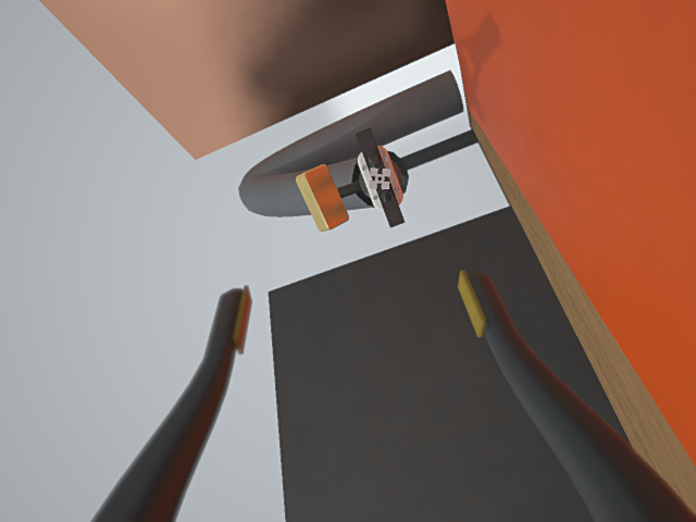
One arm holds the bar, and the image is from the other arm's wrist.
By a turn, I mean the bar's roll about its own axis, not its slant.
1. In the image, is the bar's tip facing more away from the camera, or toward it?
toward
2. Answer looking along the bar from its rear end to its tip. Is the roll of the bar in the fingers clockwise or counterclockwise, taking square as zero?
counterclockwise
